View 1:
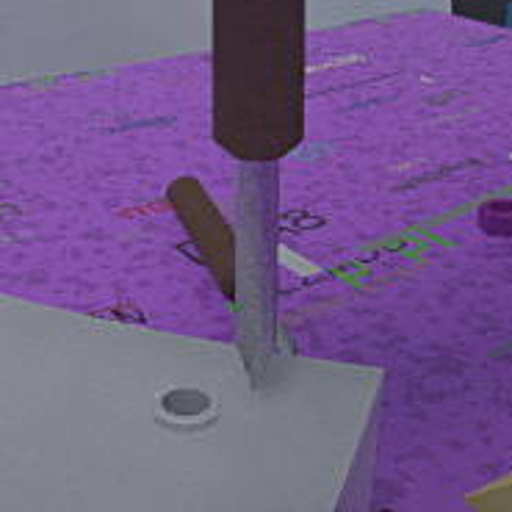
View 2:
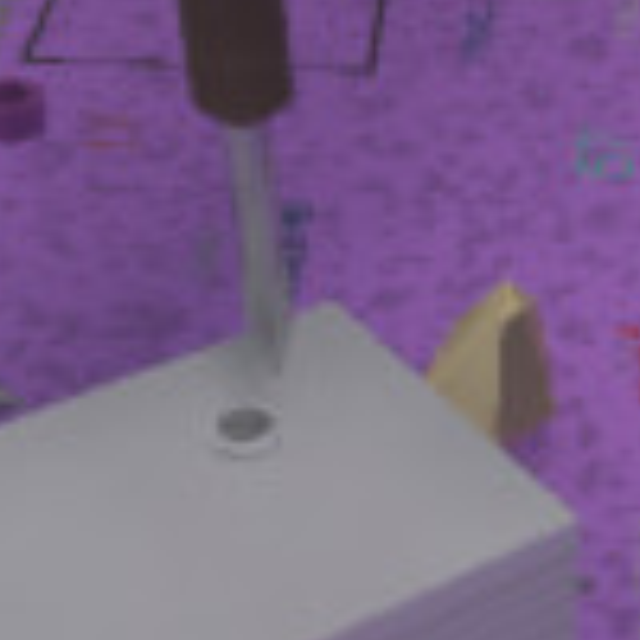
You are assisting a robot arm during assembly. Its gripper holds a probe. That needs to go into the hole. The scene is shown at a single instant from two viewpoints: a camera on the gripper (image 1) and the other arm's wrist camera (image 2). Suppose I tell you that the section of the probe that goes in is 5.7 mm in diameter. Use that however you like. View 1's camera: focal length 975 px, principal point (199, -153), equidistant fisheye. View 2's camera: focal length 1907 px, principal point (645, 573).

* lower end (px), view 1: (254, 388)
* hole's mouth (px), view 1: (186, 402)
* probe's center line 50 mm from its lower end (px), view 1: (258, 51)
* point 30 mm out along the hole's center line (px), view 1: (184, 212)
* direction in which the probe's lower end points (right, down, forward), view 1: [0.01, 1.00, 0.06]
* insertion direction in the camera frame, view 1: [0.00, 1.00, 0.08]
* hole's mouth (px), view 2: (244, 424)
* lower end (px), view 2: (276, 377)
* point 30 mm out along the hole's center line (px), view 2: (219, 209)
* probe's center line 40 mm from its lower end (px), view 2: (241, 84)
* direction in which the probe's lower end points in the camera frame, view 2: [-0.03, 0.74, 0.67]
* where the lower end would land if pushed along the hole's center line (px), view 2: (276, 378)
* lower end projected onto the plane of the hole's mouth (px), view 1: (254, 389)
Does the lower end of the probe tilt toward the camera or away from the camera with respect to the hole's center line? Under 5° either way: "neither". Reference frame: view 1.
neither
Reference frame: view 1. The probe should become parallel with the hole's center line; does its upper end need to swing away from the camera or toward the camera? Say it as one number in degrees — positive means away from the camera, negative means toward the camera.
-1
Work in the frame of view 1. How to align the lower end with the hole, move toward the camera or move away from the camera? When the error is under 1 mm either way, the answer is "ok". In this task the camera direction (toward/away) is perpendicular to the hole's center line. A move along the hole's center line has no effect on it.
toward
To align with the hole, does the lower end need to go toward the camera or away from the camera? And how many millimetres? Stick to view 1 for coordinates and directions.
toward, 3.1 mm
